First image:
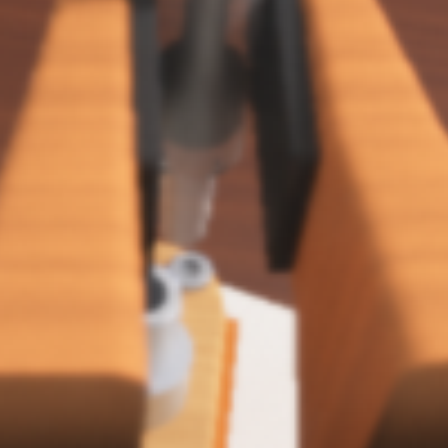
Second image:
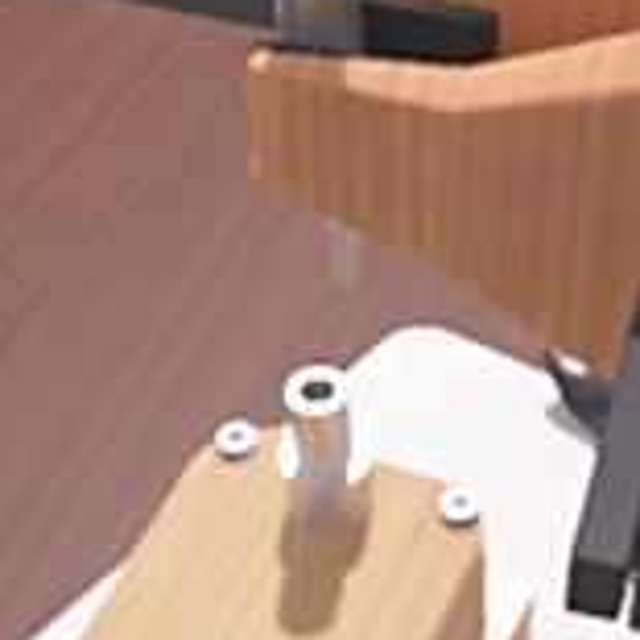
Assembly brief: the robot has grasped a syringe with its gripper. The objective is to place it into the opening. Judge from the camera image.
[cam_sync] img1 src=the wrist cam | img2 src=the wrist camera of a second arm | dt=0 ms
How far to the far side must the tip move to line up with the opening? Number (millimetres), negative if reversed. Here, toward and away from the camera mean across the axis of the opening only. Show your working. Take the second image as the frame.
The second image: tip at (345, 273), opening at (317, 390)
The first image: tip at (183, 229), opening at (143, 293)
Let g be the gap along the axis, d the offset away from the second image's camera, and s the offset to the right in the second image
s ≈ 5.5 mm
In the second image it looks 14.7 mm out along the axis: 0.69 g + 0.72 d - 0.01 s = 14.7
In the first image it looks 3.6 mm across the axis (right is positive): 0.9 d + 0.44 s = 3.6
Solving: g = 20.0 mm, d = 1.3 mm
=> -1.3

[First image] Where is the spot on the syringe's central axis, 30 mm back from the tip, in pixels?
(203, 35)

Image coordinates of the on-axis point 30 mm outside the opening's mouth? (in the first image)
(154, 134)

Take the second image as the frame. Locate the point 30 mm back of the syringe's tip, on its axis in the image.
(326, 86)

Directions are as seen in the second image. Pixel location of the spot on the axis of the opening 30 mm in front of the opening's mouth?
(297, 226)

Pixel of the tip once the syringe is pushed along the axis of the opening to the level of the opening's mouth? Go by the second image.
(356, 379)

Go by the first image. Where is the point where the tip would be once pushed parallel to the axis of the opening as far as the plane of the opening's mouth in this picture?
(173, 327)

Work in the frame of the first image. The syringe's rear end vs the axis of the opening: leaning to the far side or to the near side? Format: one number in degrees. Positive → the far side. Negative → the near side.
0

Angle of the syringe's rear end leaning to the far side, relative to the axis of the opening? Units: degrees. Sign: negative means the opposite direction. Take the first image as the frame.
0
